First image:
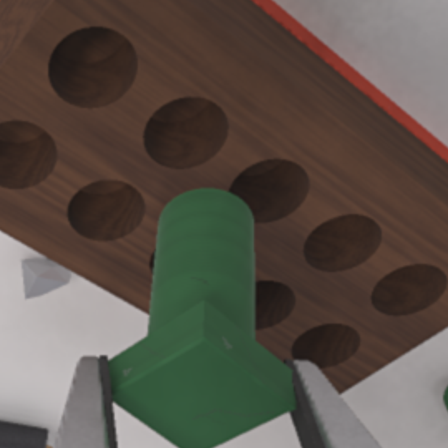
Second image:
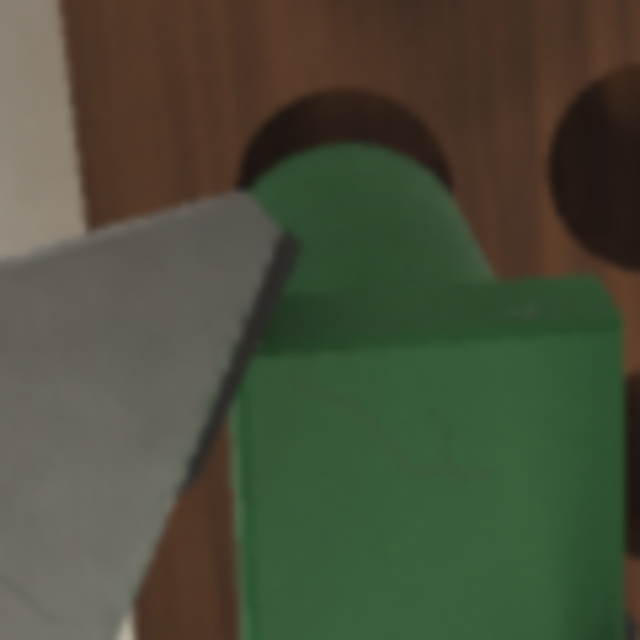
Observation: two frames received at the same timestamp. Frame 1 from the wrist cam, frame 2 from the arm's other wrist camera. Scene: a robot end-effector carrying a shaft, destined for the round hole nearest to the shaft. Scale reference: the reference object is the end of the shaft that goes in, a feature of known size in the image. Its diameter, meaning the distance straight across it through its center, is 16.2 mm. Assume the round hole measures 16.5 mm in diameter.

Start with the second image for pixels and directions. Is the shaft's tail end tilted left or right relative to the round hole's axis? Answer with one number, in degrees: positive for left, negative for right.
-6
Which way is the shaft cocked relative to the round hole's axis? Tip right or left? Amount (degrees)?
6° left
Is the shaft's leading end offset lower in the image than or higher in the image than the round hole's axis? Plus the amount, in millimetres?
0.0 mm
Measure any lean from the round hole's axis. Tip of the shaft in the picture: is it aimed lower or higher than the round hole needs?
higher
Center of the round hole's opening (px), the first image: (185, 134)
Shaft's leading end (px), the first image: (205, 226)
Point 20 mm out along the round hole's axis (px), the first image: (199, 198)
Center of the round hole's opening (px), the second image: (344, 196)
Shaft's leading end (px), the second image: (346, 265)
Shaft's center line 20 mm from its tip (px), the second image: (385, 372)
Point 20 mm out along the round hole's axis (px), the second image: (346, 243)
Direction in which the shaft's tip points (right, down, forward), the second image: [-0.22, -0.31, 0.92]
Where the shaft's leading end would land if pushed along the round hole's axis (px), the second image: (344, 196)
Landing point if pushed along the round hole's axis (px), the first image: (185, 134)
